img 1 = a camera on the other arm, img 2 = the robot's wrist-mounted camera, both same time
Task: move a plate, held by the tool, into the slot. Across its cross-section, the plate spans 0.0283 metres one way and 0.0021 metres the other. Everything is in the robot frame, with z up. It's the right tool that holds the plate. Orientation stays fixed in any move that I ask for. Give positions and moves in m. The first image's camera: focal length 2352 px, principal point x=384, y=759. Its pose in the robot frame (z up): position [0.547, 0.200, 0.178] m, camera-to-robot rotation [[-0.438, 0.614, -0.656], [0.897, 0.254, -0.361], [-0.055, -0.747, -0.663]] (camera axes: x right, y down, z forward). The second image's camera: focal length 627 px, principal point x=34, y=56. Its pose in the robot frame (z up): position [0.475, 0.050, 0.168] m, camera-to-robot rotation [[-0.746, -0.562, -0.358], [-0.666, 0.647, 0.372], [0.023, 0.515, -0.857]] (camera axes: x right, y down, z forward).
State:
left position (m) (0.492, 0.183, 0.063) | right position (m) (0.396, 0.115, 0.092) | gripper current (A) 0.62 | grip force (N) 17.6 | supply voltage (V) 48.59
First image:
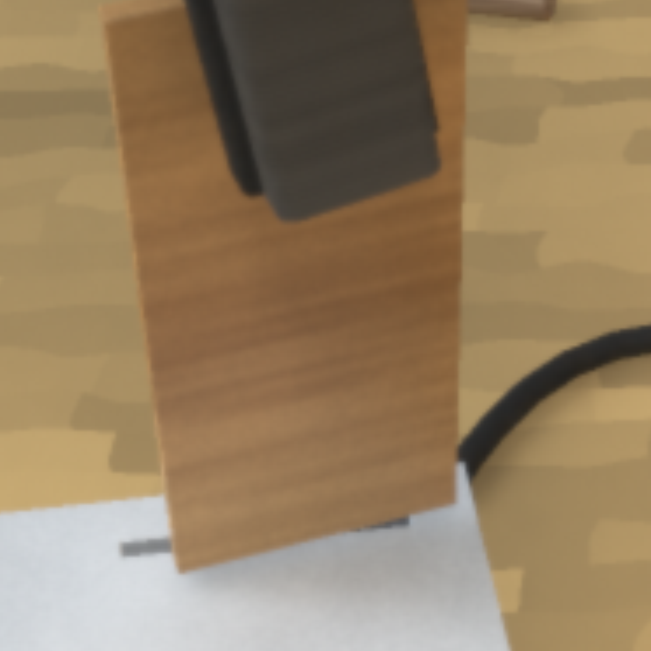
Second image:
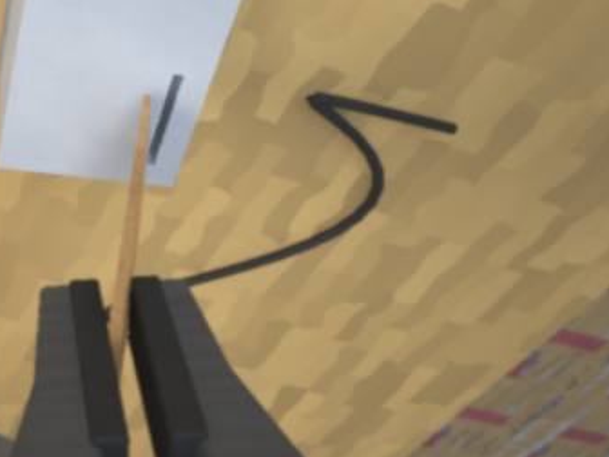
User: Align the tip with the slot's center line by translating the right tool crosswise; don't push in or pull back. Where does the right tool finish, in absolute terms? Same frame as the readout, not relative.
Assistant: (0.395, 0.109, 0.092)
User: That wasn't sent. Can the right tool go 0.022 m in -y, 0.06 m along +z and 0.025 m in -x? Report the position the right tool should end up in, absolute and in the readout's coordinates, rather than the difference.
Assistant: (0.371, 0.093, 0.152)
